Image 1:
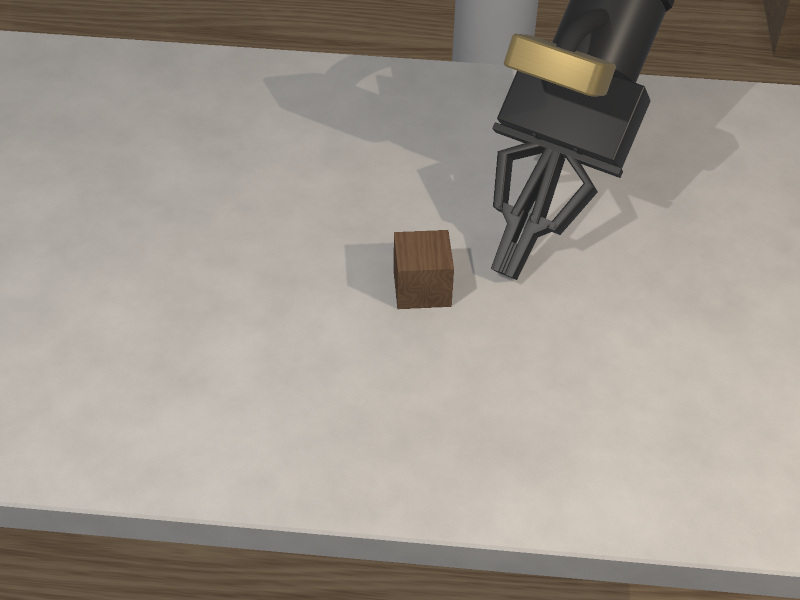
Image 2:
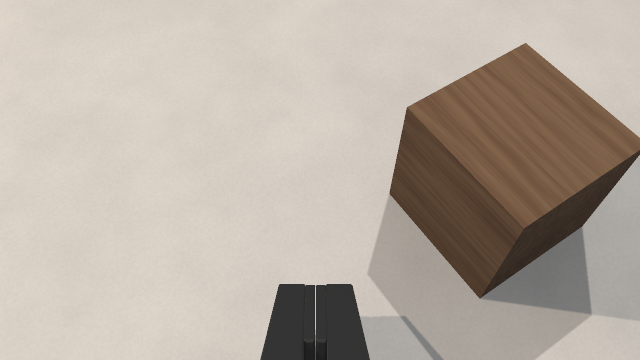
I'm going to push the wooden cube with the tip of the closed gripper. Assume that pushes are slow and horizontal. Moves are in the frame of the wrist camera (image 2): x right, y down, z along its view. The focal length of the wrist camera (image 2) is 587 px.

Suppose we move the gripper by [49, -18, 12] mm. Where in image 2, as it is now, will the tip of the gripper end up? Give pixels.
[493, 238]

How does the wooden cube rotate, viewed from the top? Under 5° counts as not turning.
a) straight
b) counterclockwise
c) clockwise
b
